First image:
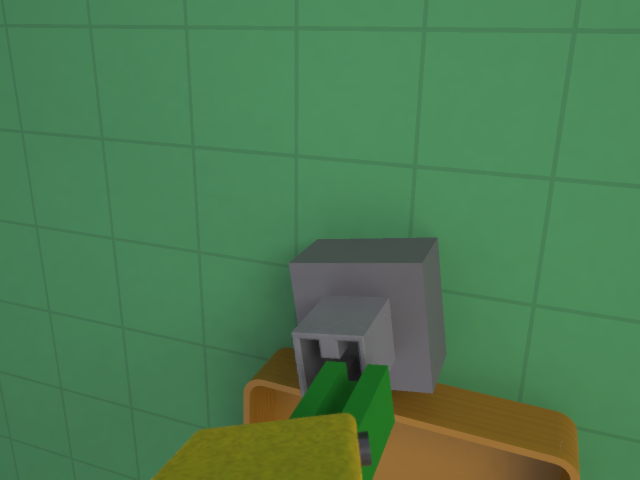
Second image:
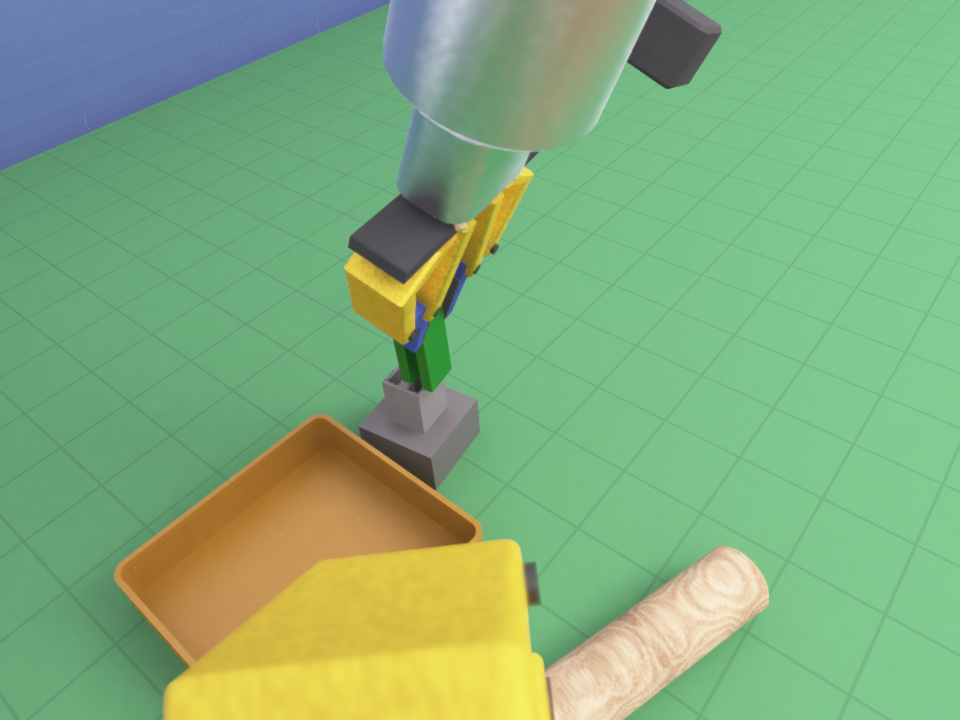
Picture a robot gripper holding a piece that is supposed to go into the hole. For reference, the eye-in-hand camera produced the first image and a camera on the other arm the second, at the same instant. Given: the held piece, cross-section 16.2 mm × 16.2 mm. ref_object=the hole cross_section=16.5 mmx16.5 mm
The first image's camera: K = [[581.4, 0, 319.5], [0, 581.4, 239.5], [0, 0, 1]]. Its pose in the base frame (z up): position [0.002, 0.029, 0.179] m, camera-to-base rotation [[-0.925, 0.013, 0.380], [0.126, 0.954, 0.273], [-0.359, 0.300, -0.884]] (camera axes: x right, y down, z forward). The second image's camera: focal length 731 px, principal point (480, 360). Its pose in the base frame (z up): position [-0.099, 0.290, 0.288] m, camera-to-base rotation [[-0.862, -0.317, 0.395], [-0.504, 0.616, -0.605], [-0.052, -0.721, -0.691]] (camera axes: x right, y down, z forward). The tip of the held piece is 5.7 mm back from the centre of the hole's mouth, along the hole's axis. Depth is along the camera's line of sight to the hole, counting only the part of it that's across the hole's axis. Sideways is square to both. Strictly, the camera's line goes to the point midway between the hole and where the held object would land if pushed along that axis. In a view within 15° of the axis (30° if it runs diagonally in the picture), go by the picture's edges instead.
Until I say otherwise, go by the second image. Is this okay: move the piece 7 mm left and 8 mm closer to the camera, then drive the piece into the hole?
No. That move goes the wrong way. Tilt the piece's rear end 2.1° farther from the camera, pivoting on its tip. Move the piece 7 mm left and 8 mm farther from the camera. Then guide it straight in.
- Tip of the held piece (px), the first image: (361, 389)
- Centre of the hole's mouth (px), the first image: (330, 369)
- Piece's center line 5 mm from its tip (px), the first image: (355, 401)
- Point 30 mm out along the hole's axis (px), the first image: (284, 436)
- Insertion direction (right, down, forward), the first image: [0.36, -0.30, 0.88]
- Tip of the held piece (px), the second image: (427, 375)
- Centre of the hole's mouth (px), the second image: (412, 374)
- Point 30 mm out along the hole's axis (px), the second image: (404, 325)
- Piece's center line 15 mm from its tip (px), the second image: (422, 352)
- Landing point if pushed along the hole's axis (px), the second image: (428, 384)
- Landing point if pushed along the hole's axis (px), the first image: (367, 378)
